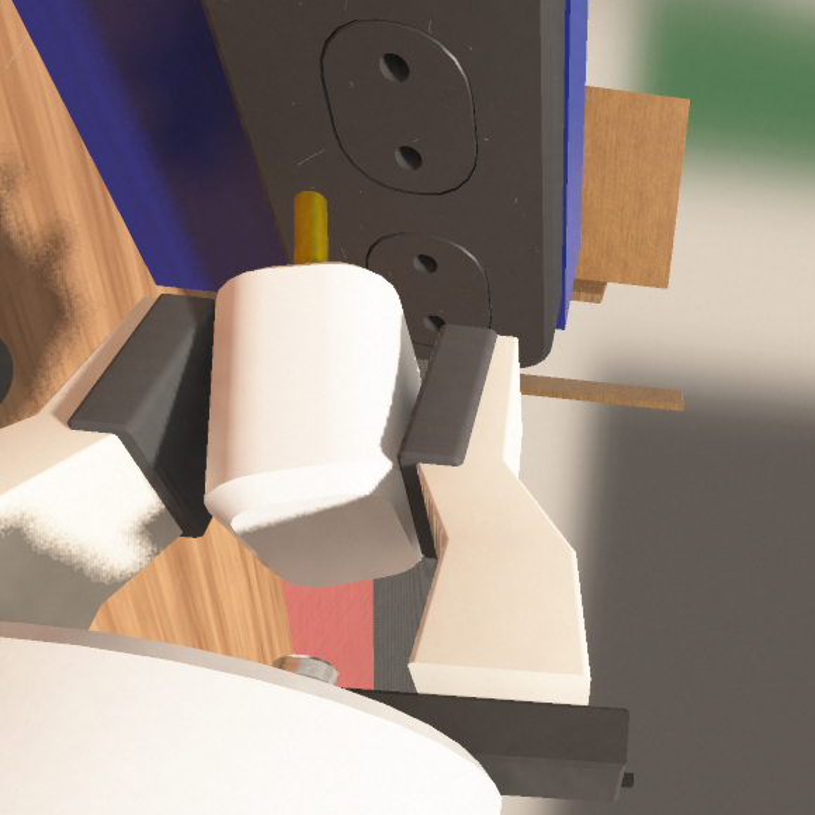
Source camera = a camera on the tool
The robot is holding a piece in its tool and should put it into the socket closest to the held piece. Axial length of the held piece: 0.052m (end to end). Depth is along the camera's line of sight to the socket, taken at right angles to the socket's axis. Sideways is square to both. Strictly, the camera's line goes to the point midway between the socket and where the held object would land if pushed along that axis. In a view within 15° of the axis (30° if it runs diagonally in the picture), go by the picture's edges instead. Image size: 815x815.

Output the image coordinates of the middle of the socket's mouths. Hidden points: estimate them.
(401, 115)
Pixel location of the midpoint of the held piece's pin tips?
(327, 242)
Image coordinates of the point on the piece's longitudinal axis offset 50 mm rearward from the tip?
(334, 533)
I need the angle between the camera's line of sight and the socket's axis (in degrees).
34°
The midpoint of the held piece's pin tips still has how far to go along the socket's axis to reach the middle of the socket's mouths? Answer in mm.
44.0 mm
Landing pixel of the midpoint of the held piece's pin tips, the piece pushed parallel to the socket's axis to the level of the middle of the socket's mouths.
(400, 108)
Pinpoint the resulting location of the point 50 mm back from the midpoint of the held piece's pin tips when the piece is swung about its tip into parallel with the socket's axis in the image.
(186, 500)
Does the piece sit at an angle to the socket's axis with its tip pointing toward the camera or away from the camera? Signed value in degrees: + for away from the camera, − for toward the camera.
-1
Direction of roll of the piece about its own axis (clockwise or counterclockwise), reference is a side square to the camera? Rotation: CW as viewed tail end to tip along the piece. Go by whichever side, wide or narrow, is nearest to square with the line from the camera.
counterclockwise
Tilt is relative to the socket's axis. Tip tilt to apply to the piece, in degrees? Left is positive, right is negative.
-20°
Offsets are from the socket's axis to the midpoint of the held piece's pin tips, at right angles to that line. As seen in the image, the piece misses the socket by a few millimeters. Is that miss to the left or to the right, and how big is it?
To the left, 0.9 mm
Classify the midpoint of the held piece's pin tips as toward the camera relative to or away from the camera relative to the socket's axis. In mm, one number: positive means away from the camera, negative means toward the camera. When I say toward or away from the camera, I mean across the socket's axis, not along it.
-1.1
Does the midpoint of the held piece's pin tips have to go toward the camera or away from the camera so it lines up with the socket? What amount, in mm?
away, 1.1 mm
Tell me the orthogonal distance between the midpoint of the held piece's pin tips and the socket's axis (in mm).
1.4 mm
